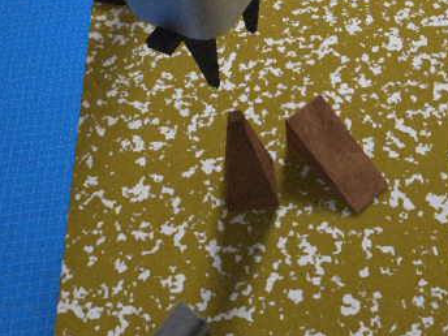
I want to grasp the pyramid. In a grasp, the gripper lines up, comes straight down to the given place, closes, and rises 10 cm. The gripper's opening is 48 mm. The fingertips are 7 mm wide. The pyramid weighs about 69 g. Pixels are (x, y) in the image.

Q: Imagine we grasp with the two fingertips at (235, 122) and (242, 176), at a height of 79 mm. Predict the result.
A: It's held firmly, and lifts cleanly.
